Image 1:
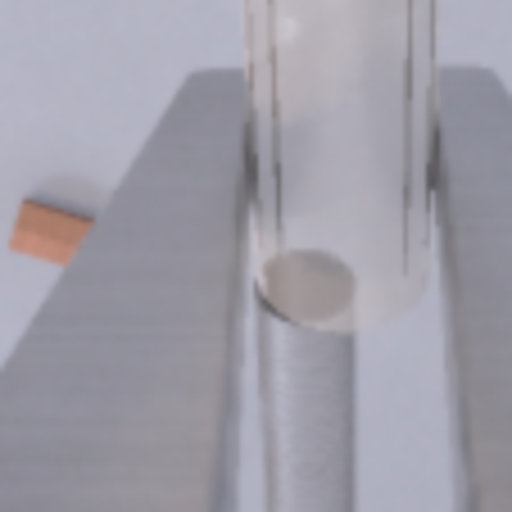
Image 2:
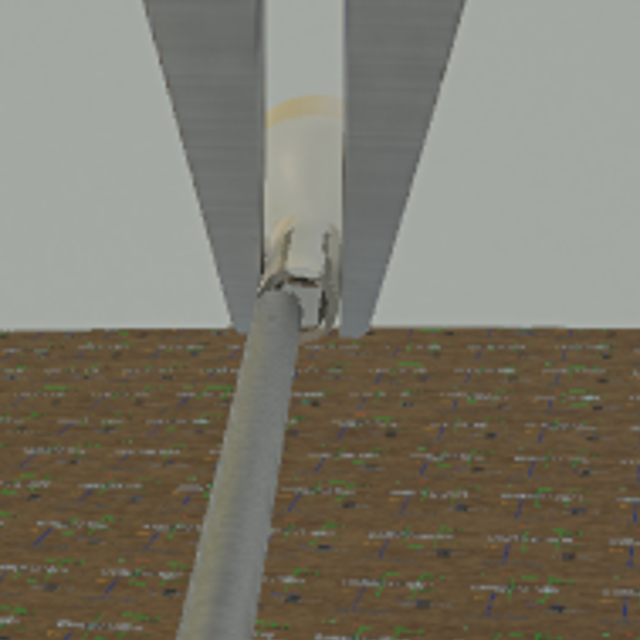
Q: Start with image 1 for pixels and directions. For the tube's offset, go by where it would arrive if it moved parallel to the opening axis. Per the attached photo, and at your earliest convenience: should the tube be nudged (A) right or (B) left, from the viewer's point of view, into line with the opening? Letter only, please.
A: A

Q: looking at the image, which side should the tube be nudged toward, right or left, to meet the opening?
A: right
